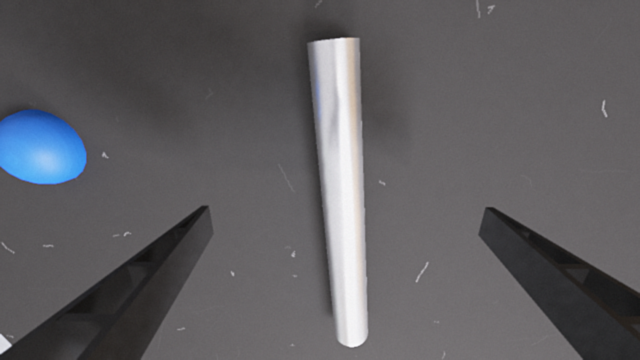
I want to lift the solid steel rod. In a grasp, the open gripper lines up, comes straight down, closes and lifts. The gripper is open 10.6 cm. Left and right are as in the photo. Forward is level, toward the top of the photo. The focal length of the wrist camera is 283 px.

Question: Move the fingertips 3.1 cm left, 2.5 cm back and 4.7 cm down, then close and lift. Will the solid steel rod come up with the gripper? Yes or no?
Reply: Yes
